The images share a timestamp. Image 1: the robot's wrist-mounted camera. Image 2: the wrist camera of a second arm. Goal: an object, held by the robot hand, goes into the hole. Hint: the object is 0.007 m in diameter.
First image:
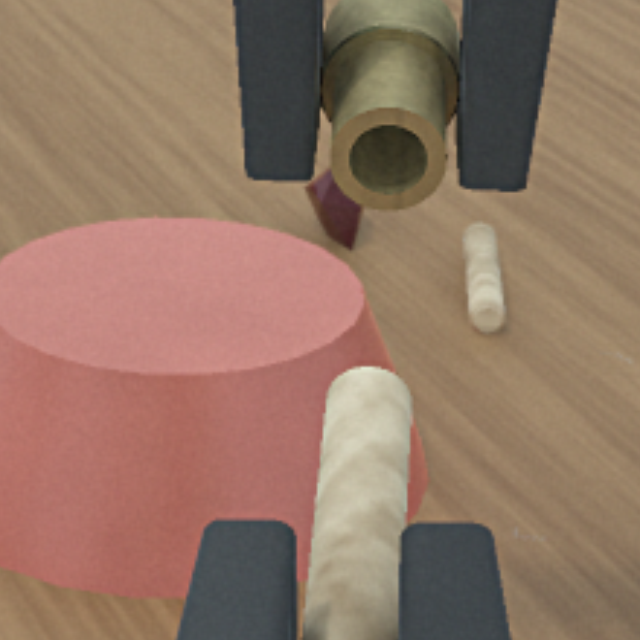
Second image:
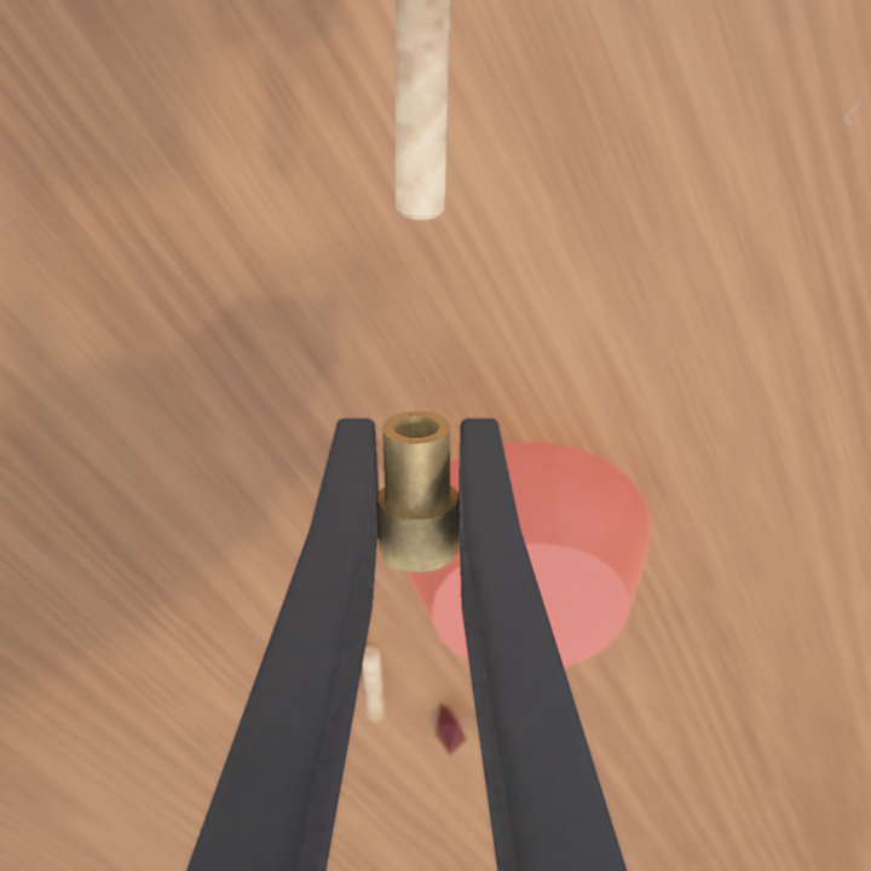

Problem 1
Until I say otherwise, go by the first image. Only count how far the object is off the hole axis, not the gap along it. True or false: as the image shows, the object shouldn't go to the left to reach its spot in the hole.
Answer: True
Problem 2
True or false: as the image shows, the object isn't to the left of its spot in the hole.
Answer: False
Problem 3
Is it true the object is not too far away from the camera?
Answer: No
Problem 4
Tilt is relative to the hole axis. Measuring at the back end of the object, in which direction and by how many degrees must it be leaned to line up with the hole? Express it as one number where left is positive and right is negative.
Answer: -1.6°
